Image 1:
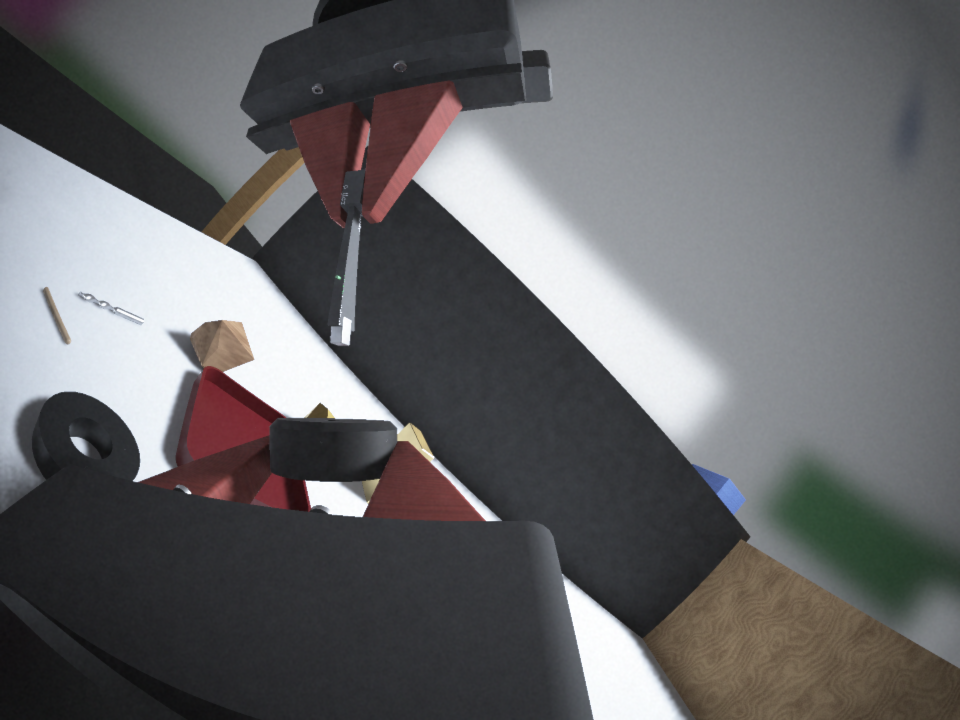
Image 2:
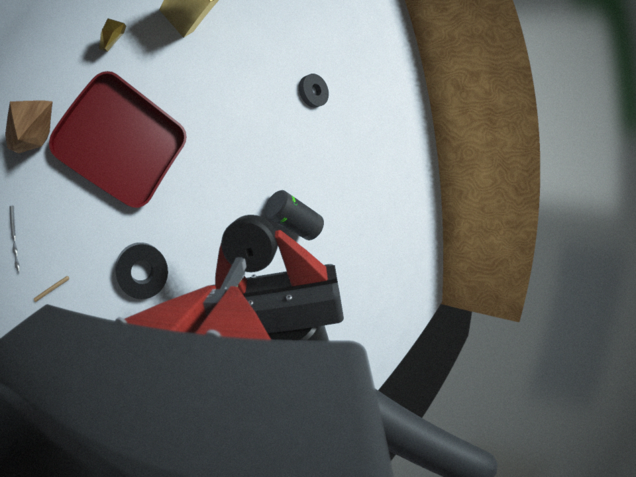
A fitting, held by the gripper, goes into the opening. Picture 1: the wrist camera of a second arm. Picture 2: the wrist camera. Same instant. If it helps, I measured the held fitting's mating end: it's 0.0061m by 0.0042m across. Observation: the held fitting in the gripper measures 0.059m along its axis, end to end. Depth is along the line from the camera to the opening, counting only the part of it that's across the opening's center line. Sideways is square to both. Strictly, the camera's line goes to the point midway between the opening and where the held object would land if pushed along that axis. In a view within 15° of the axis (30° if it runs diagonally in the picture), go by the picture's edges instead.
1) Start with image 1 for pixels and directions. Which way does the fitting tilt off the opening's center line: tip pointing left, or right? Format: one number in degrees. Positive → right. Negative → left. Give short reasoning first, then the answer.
Tip at [339, 344]
50 mm back along its center line: [357, 200]
If it were straight, that would be at [352, 200]
The difference has a component of 4.6 px right
At about 2.87 px/mm, that's 4.6 / 2.87 = 1.6 mm
Its tail end leans asin(1.6 / 50) = 2° that way, so its tip points left
Answer: -2
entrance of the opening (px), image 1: [331, 420]
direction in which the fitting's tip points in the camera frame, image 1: [-0.03, 0.99, -0.12]
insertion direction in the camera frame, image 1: [0.00, 0.99, -0.11]
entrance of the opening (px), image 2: [249, 252]
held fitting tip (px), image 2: [242, 262]
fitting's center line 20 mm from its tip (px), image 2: [234, 276]
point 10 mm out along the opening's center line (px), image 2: [245, 257]
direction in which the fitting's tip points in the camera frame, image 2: [-0.03, -0.29, 0.96]
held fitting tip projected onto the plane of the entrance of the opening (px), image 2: [251, 250]
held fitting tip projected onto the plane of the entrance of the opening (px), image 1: [337, 420]
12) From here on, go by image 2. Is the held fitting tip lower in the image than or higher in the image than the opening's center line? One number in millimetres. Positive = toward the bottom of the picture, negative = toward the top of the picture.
-1.7
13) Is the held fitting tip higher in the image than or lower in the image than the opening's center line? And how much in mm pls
1.7 mm higher
